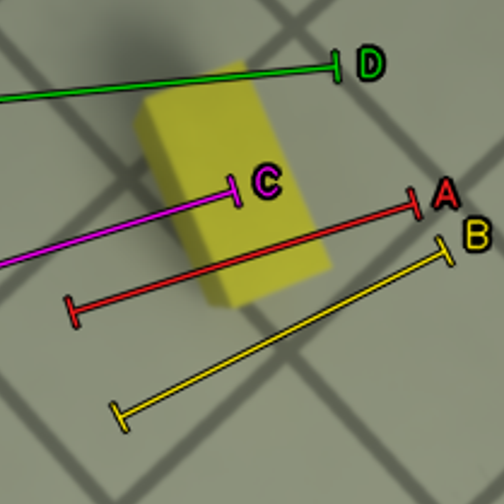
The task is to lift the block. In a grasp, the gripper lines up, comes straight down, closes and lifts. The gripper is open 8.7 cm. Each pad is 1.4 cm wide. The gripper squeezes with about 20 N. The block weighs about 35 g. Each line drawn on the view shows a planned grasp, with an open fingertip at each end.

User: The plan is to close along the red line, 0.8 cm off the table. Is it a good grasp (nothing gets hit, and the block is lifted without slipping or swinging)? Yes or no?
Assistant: Yes
